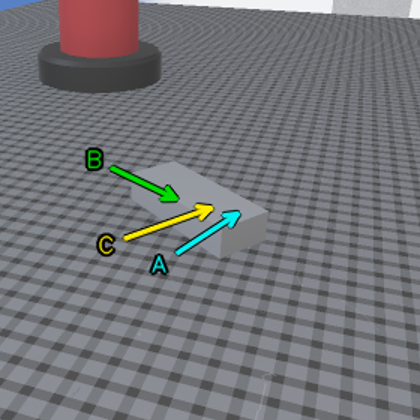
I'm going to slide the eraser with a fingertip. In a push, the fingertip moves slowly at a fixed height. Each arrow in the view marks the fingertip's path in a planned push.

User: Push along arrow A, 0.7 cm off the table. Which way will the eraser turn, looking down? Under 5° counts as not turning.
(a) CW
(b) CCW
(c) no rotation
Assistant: b

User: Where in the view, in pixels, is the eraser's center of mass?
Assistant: (194, 204)
